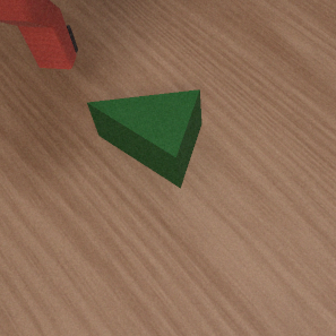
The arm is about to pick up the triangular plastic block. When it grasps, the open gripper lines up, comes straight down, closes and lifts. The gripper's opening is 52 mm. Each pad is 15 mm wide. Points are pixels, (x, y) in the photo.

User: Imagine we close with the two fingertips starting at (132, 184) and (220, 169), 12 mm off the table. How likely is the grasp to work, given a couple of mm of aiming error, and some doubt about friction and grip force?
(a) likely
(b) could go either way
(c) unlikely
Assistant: b
